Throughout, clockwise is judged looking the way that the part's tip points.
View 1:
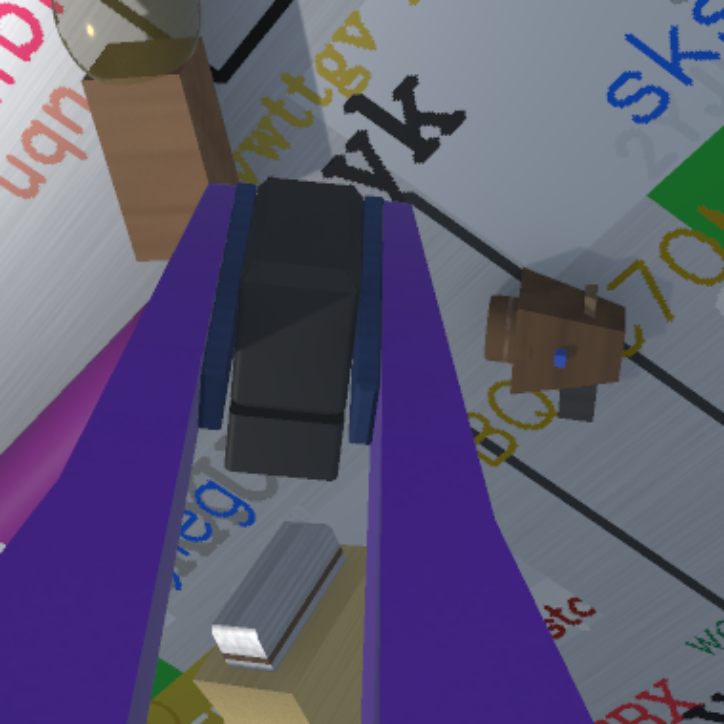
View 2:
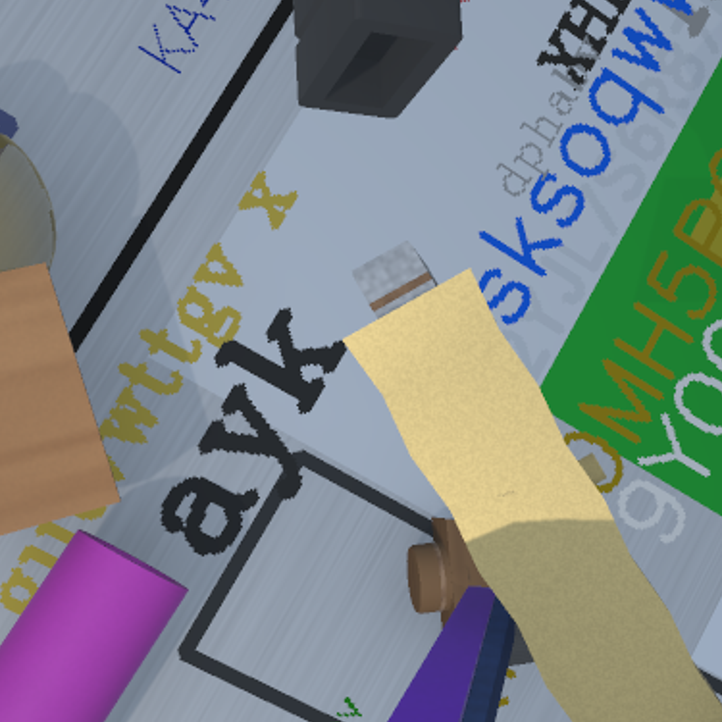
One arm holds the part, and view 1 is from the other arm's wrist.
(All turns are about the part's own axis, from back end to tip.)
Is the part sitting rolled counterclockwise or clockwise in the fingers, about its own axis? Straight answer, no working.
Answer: Clockwise
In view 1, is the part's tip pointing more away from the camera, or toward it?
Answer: Toward
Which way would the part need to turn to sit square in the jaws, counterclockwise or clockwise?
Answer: Counterclockwise
